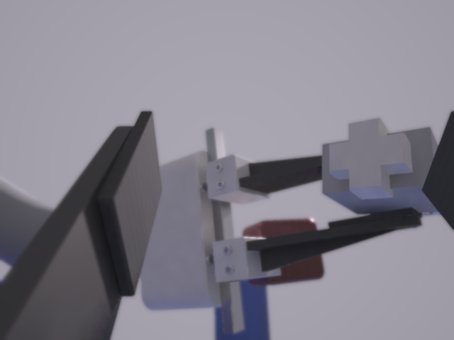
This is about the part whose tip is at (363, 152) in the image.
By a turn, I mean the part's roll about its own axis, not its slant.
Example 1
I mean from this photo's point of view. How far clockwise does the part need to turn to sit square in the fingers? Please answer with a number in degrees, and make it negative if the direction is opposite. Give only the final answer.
-8
